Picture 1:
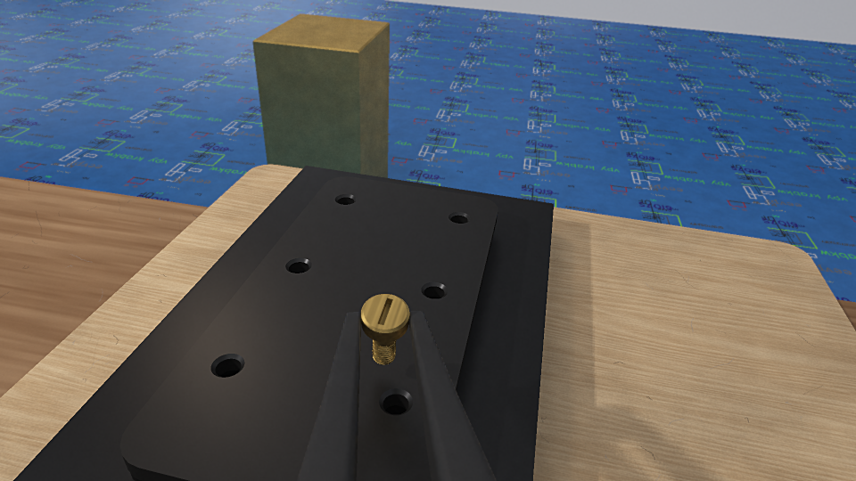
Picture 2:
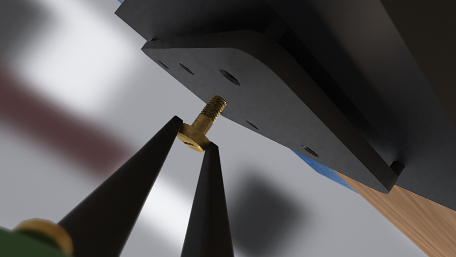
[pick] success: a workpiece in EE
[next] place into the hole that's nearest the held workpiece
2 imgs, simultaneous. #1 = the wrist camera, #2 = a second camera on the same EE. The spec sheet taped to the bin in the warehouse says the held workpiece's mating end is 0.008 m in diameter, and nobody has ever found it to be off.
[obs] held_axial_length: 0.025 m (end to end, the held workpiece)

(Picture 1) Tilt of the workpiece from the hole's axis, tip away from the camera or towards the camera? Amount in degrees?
Away, 12.3 degrees
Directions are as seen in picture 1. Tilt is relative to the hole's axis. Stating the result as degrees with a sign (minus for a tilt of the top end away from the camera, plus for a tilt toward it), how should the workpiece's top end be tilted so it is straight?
-12.3°
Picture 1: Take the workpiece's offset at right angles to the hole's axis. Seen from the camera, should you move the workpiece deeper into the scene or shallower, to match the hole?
Shallower
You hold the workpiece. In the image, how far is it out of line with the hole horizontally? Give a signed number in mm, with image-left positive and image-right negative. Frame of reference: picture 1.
+4.4 mm
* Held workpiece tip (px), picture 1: (383, 355)
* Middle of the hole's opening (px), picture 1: (396, 401)
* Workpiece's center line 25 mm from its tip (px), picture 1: (385, 312)
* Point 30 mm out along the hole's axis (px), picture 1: (398, 336)
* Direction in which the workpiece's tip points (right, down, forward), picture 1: [-0.07, 0.69, 0.72]
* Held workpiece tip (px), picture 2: (219, 99)
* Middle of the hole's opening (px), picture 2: (229, 77)
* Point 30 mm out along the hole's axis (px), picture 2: (187, 134)
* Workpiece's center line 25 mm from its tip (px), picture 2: (189, 142)
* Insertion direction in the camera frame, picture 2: [0.59, -0.80, 0.07]
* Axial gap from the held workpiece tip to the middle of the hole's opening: 8.4 mm
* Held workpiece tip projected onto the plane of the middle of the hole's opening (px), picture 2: (230, 85)
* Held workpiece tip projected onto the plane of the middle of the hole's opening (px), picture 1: (383, 372)
